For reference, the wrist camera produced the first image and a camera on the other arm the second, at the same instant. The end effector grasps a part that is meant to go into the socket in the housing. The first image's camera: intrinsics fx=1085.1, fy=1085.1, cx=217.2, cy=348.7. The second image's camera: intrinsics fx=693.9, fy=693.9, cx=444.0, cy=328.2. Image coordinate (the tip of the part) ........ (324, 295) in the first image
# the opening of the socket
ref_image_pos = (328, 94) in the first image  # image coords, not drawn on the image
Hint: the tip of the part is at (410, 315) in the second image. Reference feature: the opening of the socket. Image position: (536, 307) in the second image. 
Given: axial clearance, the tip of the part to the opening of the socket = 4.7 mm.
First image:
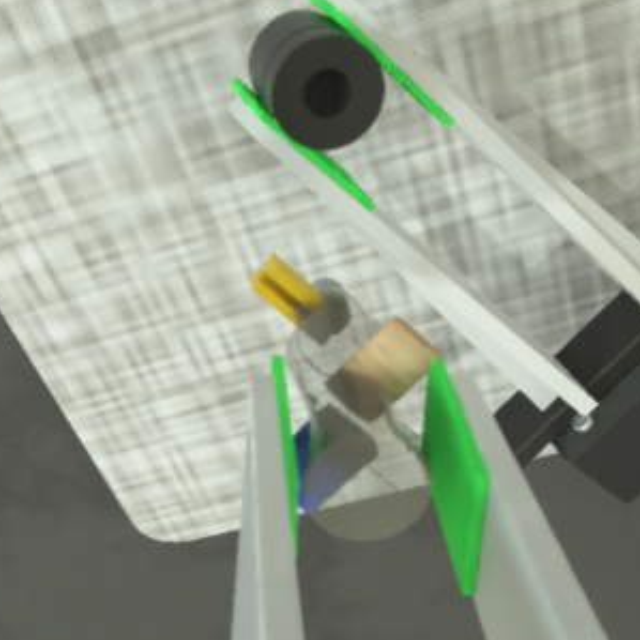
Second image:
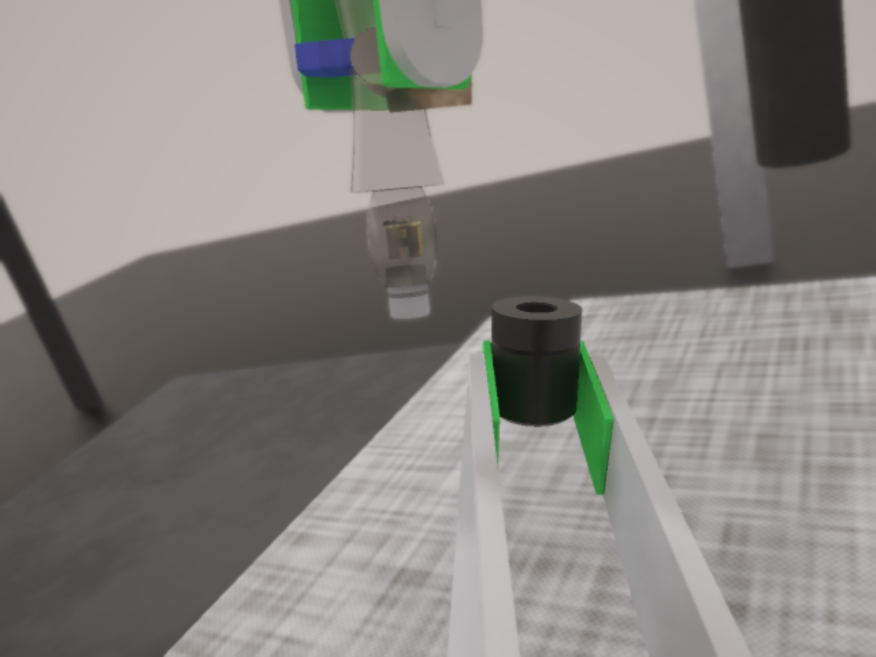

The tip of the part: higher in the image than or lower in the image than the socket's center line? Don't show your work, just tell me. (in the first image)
lower
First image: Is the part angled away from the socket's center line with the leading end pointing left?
no
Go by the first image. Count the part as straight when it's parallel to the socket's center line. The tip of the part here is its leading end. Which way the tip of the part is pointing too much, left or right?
It points too much to the right.
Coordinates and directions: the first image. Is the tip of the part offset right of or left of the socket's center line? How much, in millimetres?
0.2 mm left
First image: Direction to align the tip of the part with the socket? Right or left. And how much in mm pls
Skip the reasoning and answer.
0.2 mm right
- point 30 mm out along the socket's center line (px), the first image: (377, 146)
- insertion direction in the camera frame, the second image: [0.00, 0.96, 0.29]
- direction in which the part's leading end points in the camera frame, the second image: [0.09, 0.98, 0.19]
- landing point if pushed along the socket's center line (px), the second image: (410, 339)
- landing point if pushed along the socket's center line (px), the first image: (318, 284)
